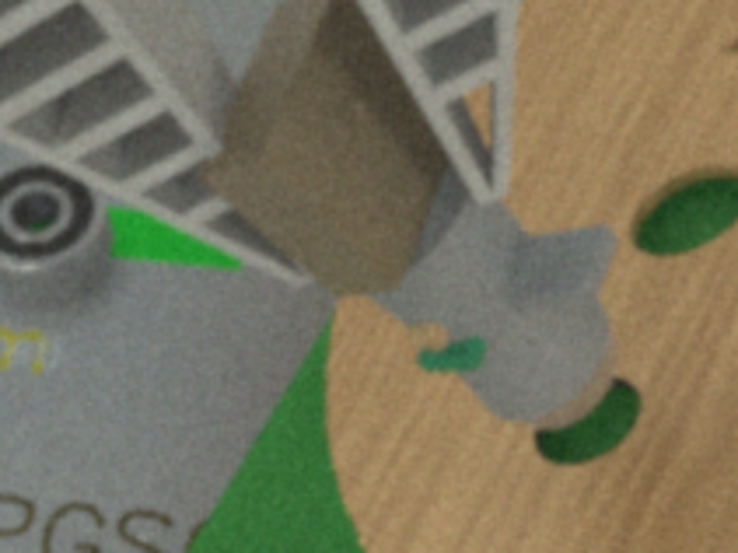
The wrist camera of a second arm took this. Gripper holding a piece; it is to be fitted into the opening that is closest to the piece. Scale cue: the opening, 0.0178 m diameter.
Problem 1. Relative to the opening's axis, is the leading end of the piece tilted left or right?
right
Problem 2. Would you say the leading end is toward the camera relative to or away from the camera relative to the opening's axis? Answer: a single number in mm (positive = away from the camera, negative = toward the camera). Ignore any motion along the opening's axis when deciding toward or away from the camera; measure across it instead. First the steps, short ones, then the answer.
Leading end at [565, 378], opening at [586, 420]
Gap along the axis ≈ 13.1 mm
Pushed straight in, it lands at [600, 436]
Its miss has a component of 20.9 px toward the camera
Scale that way ≈ 4.37 px/mm
Offset = 20.9 / 4.37 = 4.8 mm
Final answer: -4.8
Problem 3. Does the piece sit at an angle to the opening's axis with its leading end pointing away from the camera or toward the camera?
away
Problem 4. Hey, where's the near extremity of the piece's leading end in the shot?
[587, 413]
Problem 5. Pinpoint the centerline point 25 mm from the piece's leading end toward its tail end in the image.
[466, 278]
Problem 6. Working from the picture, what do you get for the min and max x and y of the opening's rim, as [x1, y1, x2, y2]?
[533, 376, 641, 465]
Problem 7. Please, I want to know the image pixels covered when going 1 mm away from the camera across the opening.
4.3
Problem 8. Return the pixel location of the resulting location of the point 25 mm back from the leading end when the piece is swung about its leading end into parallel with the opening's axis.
[489, 251]
